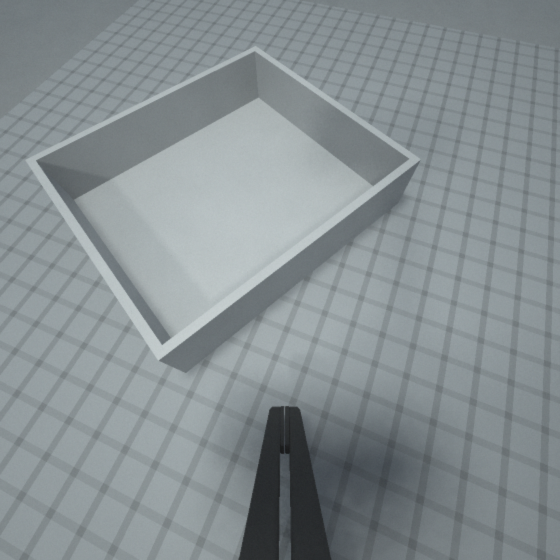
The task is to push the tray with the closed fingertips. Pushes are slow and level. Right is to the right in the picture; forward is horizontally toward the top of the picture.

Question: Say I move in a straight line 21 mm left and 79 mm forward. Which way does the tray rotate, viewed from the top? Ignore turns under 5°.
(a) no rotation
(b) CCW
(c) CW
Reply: a

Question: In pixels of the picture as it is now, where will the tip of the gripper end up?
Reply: [241, 232]

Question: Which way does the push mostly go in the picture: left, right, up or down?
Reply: up

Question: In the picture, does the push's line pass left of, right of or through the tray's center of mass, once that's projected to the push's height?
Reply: Through it

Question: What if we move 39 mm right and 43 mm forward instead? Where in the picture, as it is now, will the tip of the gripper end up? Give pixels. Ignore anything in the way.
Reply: [375, 300]

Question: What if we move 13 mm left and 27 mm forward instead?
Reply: [252, 337]
